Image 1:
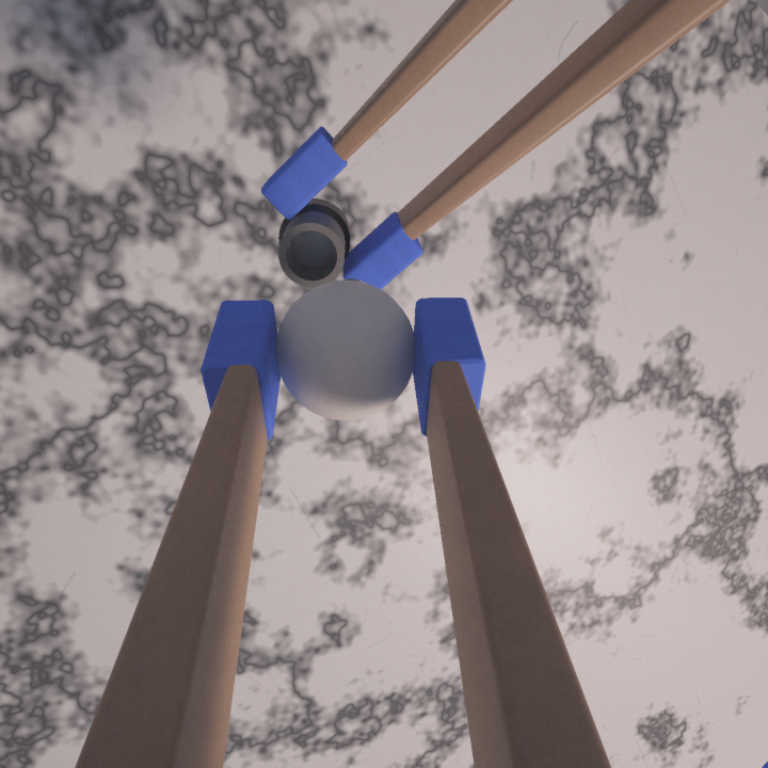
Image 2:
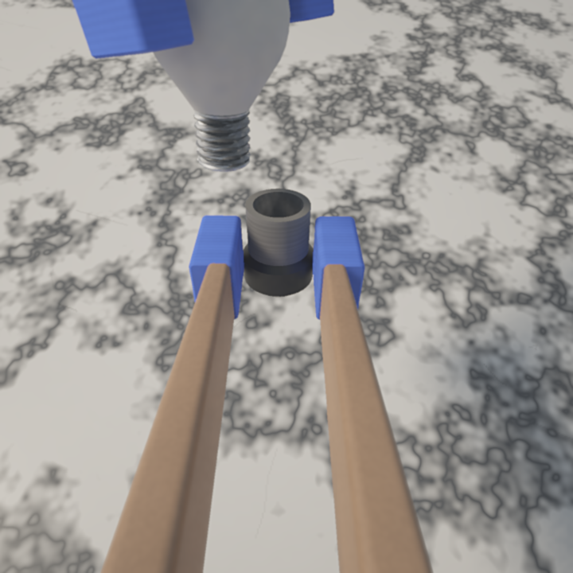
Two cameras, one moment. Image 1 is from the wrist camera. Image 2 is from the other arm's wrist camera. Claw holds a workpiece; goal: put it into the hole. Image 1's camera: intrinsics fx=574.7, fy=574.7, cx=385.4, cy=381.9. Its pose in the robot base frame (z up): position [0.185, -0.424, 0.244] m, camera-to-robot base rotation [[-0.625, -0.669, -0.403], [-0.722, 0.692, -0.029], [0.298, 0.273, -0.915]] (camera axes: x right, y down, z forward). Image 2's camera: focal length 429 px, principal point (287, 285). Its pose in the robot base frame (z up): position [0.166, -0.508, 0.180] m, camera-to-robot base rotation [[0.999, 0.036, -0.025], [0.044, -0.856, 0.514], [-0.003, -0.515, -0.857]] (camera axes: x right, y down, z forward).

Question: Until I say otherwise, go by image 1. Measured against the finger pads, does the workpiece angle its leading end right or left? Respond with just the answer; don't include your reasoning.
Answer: Right
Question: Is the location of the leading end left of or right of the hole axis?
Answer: Right
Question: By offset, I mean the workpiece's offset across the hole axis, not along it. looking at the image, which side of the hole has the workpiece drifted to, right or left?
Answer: right
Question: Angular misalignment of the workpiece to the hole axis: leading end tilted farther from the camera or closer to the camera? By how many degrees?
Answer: 0°
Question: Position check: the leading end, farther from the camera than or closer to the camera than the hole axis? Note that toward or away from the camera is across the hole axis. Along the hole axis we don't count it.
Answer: Farther
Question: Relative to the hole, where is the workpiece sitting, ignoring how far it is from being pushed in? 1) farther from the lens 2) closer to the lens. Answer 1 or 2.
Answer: 1
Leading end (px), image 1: (351, 301)
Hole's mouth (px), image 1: (311, 256)
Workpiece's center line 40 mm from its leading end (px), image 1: (343, 380)
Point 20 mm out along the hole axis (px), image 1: (306, 282)
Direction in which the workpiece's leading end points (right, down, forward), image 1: [-0.02, -0.47, 0.88]
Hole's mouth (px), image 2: (278, 204)
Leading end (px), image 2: (224, 161)
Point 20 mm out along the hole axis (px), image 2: (277, 122)
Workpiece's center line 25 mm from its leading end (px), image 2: (217, 34)
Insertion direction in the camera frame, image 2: [-0.01, 0.76, 0.65]
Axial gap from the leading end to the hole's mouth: 12 mm
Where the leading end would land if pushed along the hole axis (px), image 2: (228, 208)
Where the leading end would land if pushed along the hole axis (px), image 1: (351, 284)
